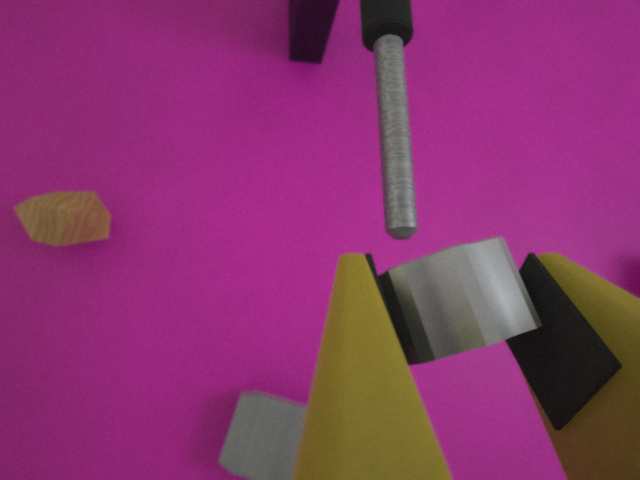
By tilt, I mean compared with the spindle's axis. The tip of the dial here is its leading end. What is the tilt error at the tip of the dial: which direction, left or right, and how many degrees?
Left, 15.3°
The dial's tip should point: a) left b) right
b
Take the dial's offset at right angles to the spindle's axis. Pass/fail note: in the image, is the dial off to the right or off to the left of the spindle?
Off to the right
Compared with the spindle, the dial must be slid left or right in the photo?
Left
